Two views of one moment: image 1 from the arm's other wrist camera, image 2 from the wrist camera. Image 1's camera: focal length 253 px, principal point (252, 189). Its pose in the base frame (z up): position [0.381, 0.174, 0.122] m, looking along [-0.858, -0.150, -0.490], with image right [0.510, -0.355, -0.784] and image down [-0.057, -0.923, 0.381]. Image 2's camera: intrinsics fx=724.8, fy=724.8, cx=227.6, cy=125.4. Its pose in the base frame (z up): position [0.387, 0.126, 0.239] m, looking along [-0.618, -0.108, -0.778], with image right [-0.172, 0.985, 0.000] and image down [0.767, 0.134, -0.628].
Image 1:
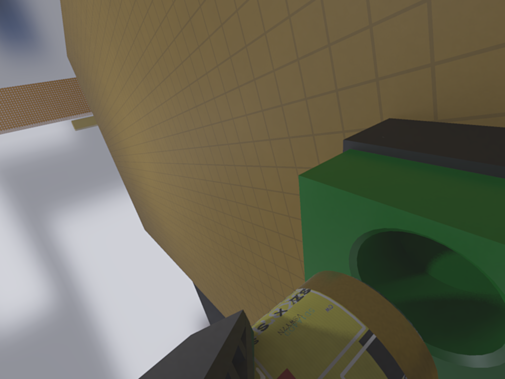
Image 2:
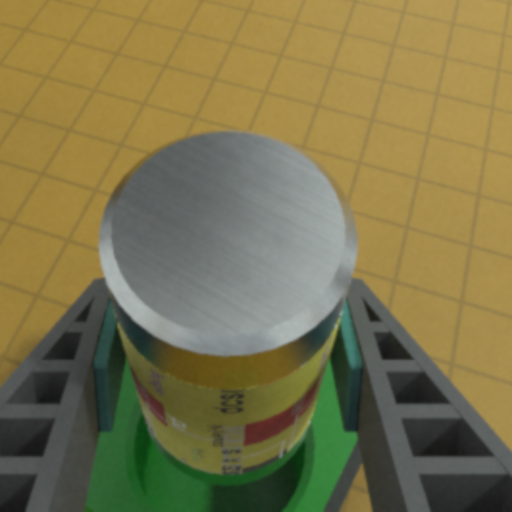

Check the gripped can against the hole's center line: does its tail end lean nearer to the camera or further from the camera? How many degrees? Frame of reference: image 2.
0°
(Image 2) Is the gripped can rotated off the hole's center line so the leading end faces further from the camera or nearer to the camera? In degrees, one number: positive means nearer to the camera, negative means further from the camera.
0
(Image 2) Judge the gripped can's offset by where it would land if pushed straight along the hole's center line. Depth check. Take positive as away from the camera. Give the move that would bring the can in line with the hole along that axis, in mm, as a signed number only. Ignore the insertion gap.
-4.1
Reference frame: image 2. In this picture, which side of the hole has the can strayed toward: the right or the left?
It has strayed toward the right.
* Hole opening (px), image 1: (414, 294)
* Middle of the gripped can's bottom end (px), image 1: (364, 326)
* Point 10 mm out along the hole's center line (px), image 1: (397, 315)
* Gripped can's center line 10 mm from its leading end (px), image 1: (342, 351)
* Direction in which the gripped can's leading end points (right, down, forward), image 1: [0.78, -0.38, 0.49]
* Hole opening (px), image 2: (219, 440)
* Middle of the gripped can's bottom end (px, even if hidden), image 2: (227, 395)
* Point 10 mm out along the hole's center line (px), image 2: (219, 428)
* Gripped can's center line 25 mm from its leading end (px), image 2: (228, 351)
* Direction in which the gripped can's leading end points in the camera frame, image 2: [0.00, 0.63, 0.78]
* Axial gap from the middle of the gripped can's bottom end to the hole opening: 19.2 mm
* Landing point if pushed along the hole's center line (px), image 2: (227, 422)
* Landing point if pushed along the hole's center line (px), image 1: (398, 287)
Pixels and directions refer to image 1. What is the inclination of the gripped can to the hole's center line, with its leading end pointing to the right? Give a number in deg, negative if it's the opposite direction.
0
